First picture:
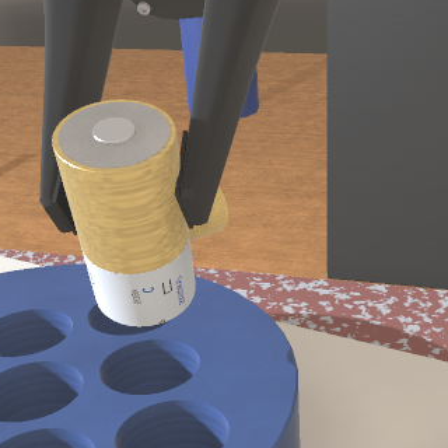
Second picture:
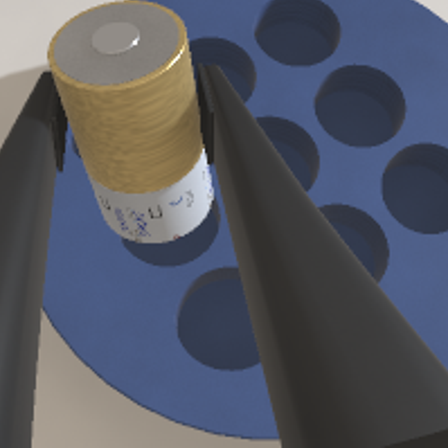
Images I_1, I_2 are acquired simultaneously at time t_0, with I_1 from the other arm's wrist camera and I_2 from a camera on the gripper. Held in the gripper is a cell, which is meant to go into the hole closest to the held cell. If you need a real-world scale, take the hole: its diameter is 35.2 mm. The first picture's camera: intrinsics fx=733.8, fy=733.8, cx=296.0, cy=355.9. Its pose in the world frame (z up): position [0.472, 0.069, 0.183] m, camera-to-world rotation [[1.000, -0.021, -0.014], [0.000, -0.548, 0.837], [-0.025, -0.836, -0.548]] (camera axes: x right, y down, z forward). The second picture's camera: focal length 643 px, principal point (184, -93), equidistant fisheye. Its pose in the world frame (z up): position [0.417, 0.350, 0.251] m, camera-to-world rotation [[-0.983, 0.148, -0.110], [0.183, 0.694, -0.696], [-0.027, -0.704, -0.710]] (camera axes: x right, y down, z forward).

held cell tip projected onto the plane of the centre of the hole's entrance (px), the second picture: (162, 225)
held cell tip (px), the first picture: (146, 289)
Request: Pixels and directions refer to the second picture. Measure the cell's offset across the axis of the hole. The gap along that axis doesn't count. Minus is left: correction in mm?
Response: 2.2 mm
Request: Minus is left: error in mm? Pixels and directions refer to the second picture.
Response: -2.2 mm
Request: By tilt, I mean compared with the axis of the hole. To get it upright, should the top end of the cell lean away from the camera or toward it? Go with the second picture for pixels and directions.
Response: toward
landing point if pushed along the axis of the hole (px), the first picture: (157, 361)
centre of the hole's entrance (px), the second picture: (167, 217)
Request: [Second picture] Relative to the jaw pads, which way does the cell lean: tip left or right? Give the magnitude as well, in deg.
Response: right, 8°
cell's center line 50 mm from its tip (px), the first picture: (121, 166)
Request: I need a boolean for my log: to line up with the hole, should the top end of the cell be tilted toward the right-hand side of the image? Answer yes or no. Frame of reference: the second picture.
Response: yes
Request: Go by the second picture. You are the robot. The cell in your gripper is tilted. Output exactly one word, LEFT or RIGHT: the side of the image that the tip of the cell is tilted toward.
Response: RIGHT
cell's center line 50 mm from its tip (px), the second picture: (124, 75)
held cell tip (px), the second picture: (156, 197)
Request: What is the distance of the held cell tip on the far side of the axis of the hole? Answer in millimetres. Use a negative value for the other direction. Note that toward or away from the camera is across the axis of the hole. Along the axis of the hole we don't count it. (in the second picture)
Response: -2.5
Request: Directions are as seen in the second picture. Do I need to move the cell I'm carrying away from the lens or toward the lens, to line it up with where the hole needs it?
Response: I need to move it away from the lens.
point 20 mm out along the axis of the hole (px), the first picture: (141, 316)
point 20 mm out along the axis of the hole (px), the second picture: (164, 198)
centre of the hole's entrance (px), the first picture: (149, 365)
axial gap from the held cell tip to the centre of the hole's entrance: 28.7 mm
